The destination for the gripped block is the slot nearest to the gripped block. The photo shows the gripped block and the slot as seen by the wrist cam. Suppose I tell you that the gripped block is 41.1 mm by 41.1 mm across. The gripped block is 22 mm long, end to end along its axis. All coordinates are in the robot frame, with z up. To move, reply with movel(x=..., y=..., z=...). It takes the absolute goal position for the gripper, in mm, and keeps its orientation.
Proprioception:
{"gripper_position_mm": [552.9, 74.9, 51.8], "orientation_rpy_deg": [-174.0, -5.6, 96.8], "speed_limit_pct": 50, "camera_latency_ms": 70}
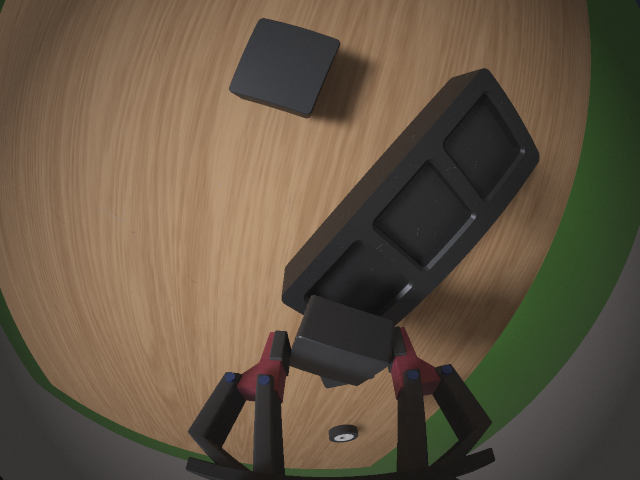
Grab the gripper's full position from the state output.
[552.9, 74.9, 51.8]
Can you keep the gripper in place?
movel(x=552.9, y=74.9, z=51.8)
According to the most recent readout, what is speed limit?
50%
